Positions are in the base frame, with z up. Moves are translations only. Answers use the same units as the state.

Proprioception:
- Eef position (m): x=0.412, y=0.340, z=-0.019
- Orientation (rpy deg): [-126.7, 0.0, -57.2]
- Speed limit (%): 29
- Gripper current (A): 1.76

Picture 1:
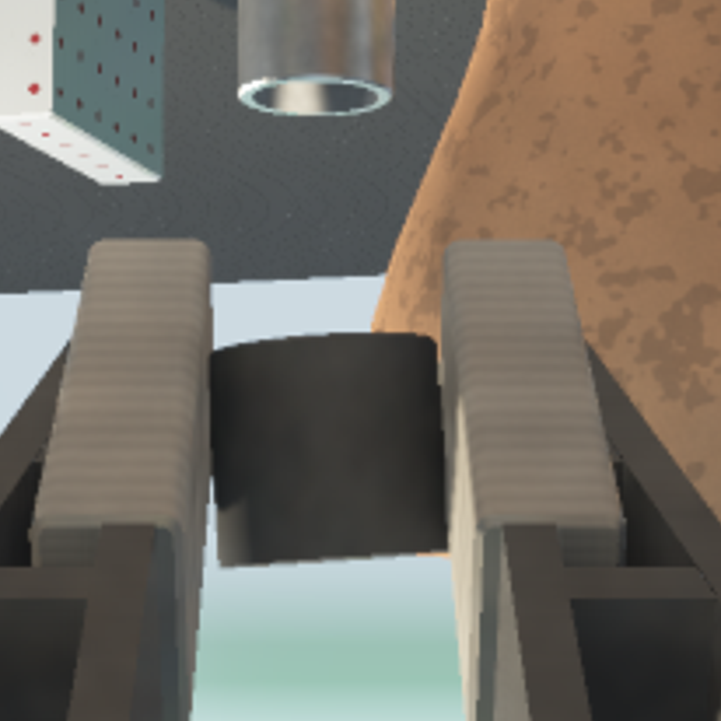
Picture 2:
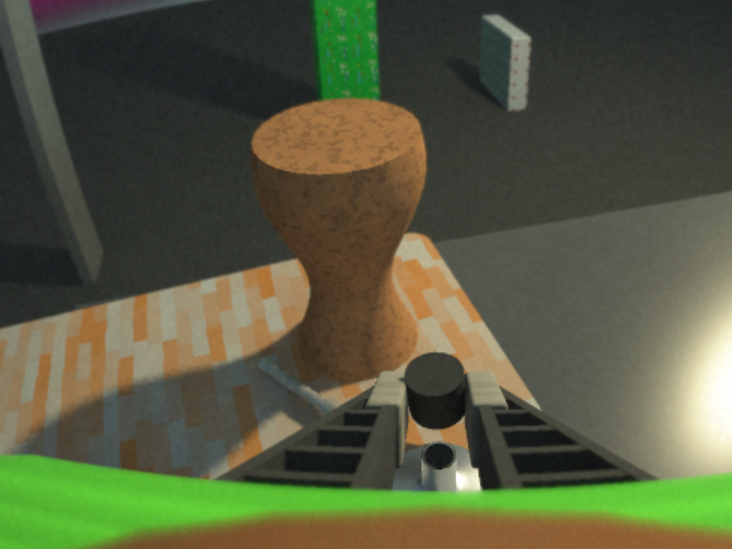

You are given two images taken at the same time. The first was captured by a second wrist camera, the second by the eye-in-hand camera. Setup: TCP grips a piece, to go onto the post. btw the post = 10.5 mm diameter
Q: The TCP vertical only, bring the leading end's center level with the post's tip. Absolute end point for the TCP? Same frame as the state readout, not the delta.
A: x=0.412, y=0.340, z=-0.035
